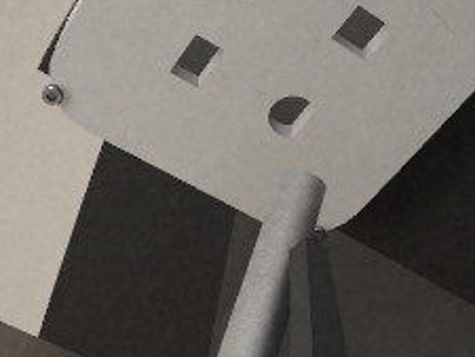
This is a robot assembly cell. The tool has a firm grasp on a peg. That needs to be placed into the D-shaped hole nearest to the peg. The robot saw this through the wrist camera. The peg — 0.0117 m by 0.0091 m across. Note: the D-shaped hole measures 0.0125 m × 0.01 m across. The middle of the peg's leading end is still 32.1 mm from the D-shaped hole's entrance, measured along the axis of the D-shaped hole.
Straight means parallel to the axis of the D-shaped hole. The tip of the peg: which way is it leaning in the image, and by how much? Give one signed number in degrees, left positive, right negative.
-18°
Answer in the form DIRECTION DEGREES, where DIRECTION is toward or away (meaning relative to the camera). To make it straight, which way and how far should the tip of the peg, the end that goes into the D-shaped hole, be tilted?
away 9
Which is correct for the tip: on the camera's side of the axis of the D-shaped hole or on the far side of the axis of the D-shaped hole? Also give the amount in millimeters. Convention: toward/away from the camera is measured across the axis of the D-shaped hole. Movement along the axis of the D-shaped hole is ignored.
camera's side, 1 mm
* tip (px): (302, 187)
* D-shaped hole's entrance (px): (292, 117)
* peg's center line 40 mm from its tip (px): (256, 334)
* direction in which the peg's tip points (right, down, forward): [0.26, -0.76, 0.60]
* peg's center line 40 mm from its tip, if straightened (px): (318, 315)
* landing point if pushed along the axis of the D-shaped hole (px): (293, 114)
